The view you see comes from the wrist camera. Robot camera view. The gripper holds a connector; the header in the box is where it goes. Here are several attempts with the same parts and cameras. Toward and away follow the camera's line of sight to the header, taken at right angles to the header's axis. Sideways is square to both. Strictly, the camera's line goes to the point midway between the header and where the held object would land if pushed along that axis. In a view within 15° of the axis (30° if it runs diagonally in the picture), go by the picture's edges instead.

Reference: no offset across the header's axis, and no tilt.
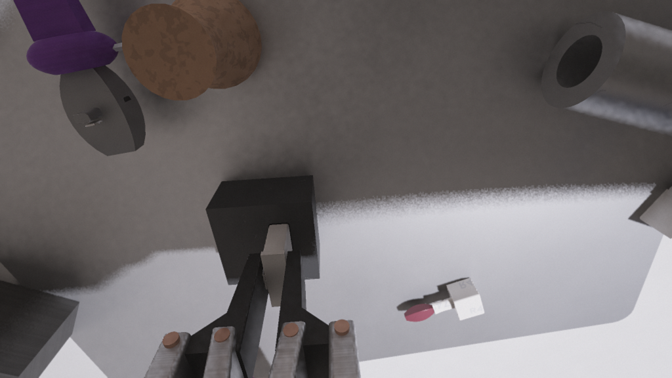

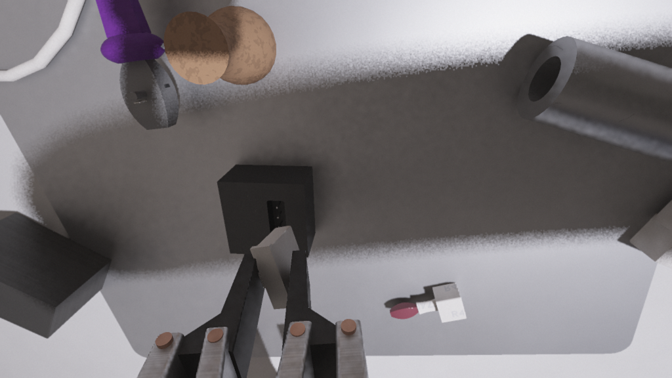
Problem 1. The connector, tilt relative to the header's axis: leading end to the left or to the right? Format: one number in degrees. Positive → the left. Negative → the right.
-12
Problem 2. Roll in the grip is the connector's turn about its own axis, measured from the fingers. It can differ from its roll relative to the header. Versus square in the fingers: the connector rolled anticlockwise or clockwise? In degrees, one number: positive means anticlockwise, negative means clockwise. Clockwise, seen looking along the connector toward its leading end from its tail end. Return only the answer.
14
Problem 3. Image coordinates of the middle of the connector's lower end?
[292, 252]

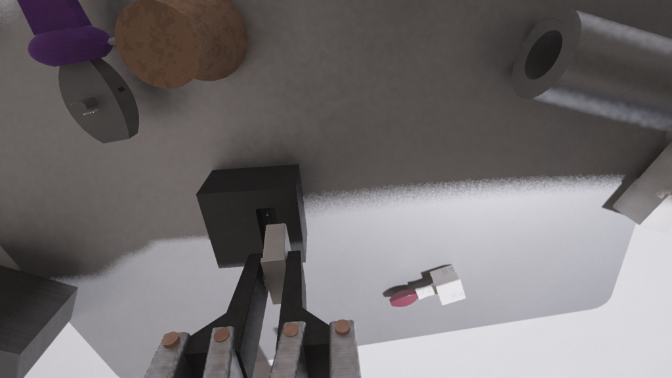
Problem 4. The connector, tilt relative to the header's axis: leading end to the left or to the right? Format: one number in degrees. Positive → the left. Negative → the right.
5
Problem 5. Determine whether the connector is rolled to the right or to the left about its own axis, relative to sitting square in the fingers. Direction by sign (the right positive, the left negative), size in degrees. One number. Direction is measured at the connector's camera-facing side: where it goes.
0
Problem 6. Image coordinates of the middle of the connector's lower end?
[280, 244]

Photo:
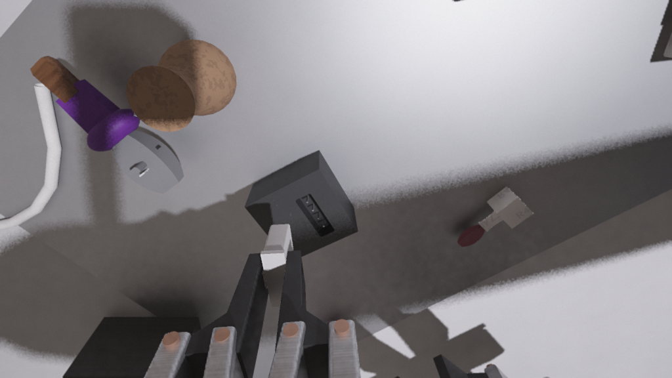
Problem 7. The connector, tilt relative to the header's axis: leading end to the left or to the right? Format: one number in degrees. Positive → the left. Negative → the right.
-2
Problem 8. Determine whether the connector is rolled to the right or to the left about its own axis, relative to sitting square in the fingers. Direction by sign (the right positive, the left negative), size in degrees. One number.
0
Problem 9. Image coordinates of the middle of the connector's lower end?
[284, 248]

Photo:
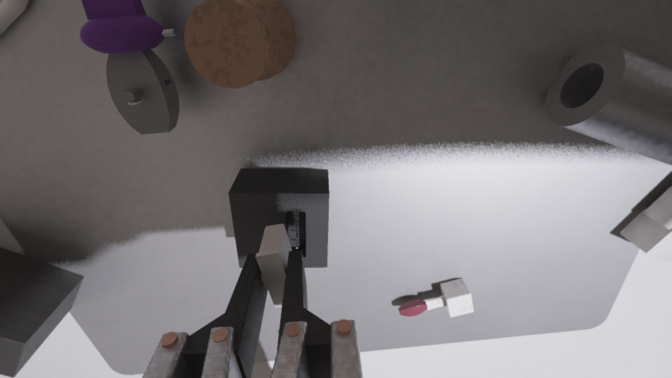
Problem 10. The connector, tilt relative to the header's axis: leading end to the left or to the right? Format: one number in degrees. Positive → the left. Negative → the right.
0
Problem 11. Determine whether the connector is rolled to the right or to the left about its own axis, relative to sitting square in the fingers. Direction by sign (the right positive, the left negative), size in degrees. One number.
-7
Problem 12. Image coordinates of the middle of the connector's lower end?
[282, 248]

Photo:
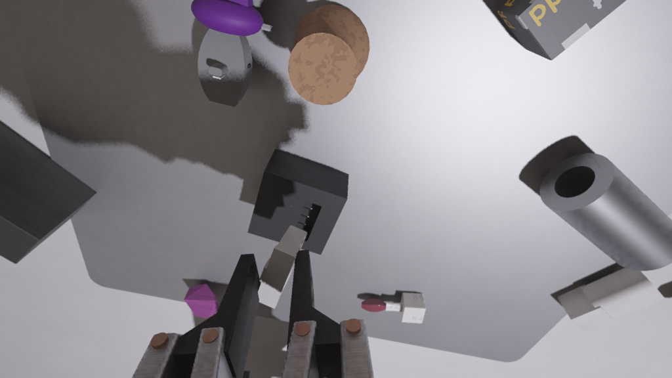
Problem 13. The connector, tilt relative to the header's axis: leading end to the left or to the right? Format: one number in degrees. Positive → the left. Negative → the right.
-9
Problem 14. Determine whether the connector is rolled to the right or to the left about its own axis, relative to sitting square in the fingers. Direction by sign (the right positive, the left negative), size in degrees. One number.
25
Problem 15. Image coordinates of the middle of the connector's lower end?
[289, 251]

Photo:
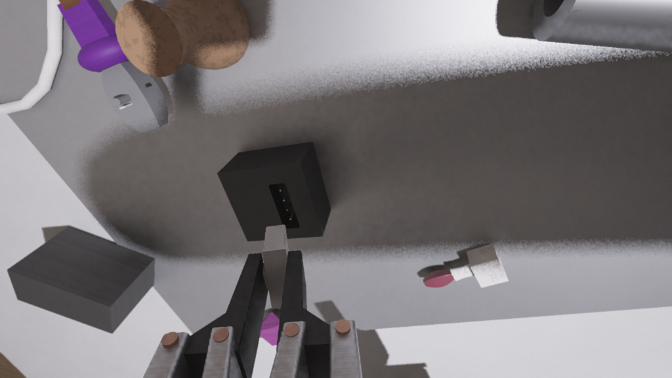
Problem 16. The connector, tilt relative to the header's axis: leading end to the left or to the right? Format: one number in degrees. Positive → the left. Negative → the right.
12
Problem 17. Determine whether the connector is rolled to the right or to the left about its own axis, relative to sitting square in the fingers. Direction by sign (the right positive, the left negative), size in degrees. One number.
0
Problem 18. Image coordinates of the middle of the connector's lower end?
[279, 250]

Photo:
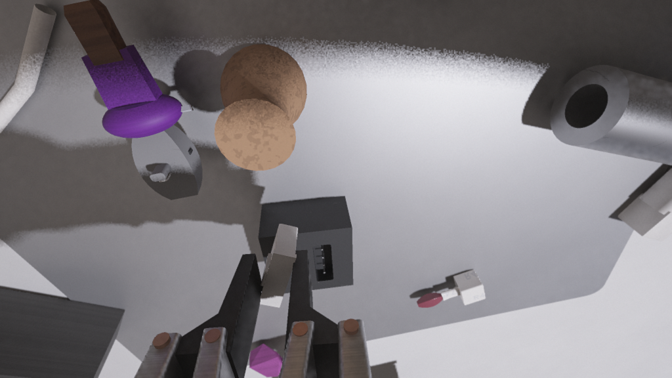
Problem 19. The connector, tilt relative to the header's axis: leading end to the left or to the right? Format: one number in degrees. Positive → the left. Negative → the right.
-4
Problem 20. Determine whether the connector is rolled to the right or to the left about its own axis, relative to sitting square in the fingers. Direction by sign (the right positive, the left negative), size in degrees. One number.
21
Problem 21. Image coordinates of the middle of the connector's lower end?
[281, 248]
